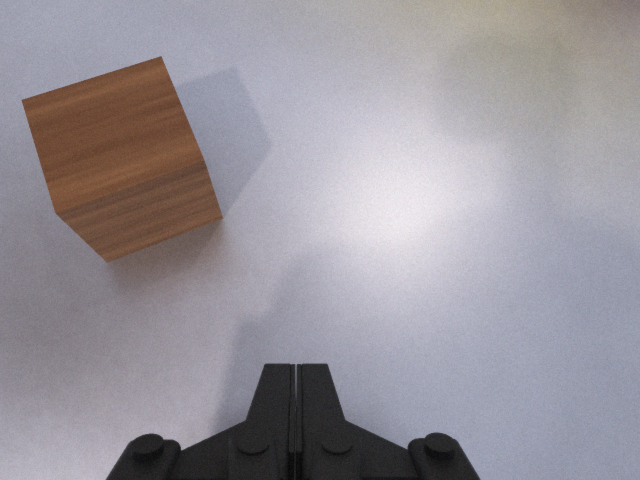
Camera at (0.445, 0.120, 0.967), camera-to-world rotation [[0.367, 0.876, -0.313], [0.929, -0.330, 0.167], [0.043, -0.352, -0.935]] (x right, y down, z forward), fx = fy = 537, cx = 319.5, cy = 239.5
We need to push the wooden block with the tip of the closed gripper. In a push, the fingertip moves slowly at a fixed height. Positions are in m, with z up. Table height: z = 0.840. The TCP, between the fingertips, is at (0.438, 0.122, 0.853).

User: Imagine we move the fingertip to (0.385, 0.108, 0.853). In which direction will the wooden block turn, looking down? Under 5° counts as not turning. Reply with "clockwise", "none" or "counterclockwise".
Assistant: none
